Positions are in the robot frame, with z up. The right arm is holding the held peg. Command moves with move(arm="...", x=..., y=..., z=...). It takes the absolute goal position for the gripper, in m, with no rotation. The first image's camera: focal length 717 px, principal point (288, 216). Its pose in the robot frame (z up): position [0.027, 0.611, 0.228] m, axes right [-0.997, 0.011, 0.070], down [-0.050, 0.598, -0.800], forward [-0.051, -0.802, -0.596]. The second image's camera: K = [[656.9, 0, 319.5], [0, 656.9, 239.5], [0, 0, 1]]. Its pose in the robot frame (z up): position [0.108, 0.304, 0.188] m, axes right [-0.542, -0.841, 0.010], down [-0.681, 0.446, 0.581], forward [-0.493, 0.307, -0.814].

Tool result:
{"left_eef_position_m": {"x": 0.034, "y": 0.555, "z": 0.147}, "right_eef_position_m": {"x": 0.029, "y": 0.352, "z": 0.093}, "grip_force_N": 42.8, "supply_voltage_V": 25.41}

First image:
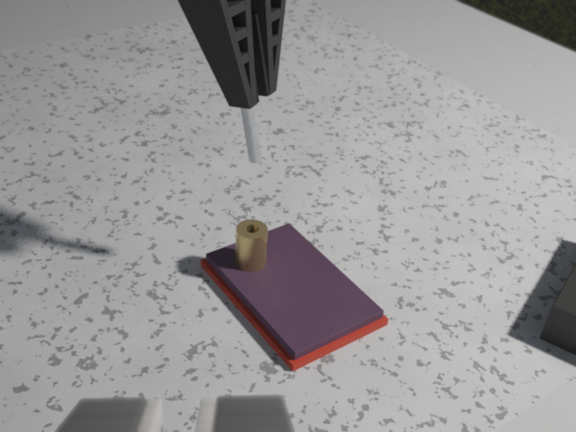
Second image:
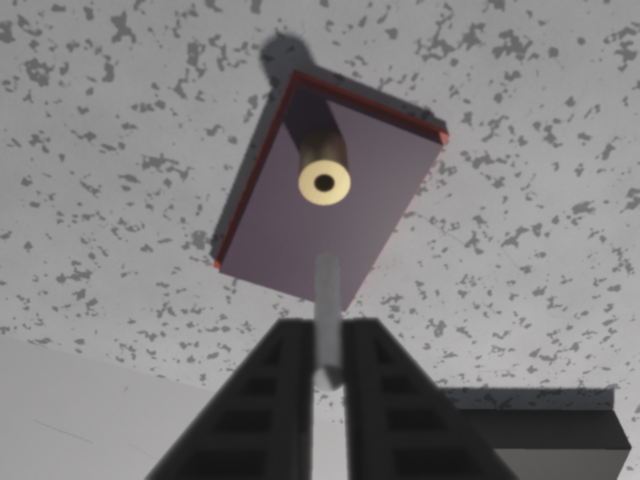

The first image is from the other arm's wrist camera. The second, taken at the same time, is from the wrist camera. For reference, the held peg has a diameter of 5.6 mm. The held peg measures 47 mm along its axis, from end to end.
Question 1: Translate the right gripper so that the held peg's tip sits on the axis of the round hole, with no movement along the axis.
move(arm="right", x=0.029, y=0.352, z=0.093)
